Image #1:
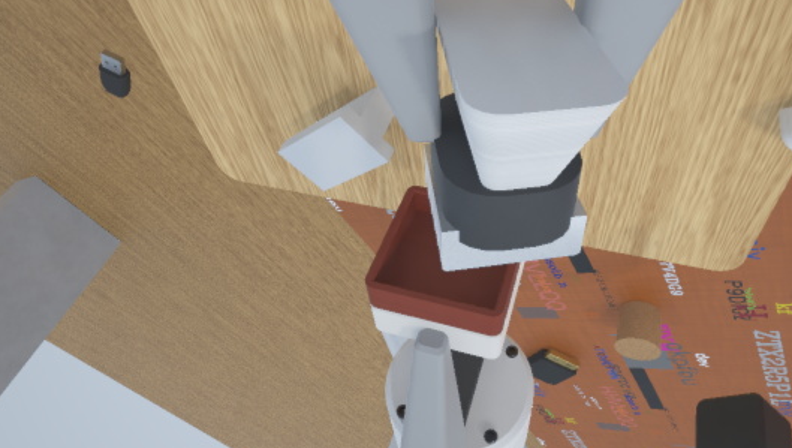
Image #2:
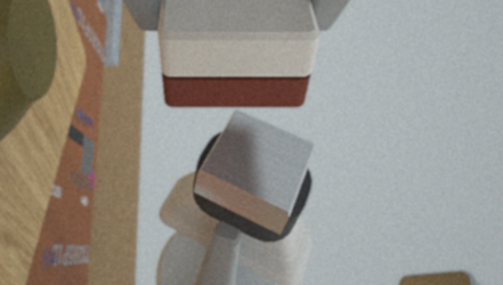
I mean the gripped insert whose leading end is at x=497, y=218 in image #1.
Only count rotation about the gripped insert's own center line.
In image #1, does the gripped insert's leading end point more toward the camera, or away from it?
away
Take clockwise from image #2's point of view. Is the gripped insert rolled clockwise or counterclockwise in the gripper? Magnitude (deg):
clockwise, 9 deg
